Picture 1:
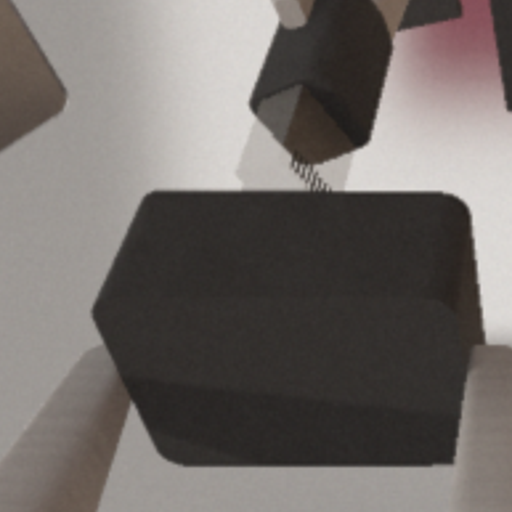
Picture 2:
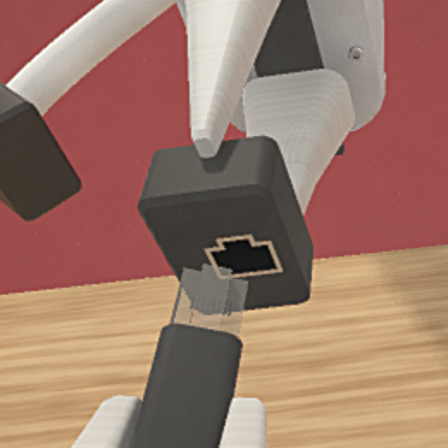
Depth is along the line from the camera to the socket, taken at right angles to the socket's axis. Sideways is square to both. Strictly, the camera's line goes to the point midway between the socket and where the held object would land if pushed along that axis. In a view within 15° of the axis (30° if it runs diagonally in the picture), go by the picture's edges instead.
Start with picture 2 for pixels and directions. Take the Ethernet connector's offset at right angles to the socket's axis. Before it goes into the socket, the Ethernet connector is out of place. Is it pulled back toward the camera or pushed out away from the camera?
Pulled back

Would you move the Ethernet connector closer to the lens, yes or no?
No

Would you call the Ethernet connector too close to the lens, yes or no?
Yes

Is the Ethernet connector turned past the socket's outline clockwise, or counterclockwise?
clockwise

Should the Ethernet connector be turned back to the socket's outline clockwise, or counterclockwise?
counterclockwise

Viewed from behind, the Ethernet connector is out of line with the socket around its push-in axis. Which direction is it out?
Clockwise

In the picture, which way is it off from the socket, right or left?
left
